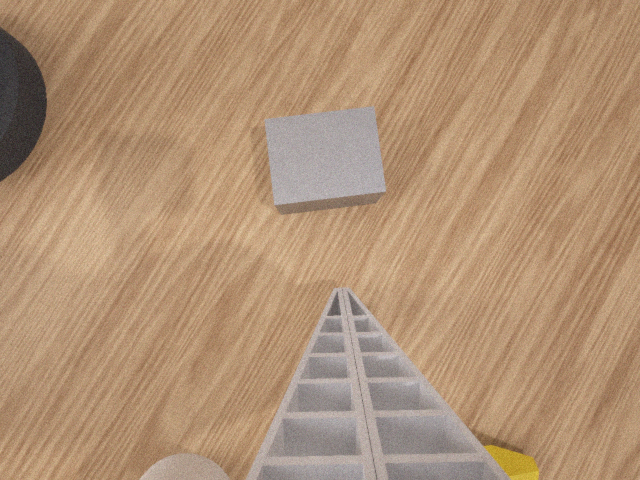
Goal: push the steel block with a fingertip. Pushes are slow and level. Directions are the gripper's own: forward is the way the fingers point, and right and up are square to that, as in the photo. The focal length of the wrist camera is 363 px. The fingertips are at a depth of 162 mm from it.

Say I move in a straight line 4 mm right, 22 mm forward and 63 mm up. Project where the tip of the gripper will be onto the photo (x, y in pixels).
(348, 154)

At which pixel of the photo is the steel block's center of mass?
(324, 164)

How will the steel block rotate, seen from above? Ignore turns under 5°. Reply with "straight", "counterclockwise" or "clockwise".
counterclockwise
